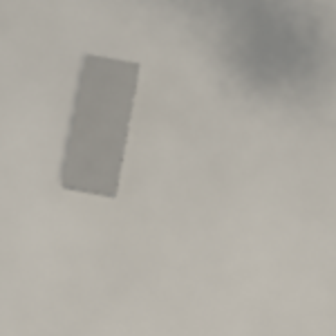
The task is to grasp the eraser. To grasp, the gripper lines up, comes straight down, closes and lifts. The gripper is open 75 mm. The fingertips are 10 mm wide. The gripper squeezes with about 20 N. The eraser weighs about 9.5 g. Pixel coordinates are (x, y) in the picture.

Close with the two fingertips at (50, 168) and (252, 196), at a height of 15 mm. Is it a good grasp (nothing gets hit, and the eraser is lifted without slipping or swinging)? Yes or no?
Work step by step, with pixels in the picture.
Way in: clear.
Between the pads: nothing. They close 4 mm short of it.
Answer: No
